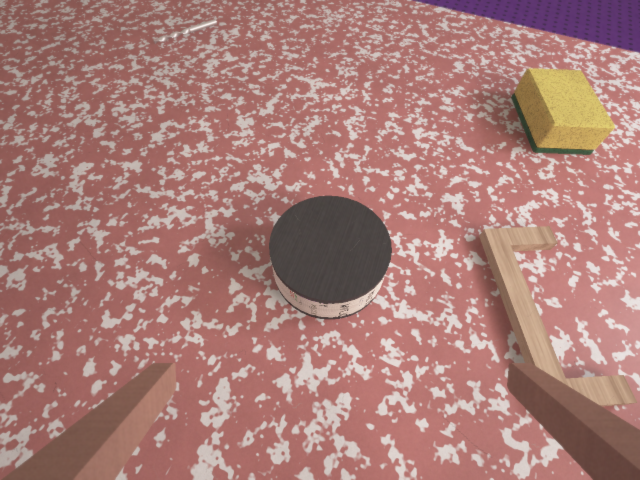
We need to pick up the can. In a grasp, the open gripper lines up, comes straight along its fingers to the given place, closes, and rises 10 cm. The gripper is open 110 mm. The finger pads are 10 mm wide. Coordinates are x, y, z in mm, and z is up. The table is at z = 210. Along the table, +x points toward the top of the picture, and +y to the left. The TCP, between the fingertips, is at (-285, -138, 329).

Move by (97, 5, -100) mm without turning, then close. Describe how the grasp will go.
It's held firmly, and lifts cleanly.

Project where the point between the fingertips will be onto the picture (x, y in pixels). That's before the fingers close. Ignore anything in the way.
(320, 261)

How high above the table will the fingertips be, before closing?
19 mm
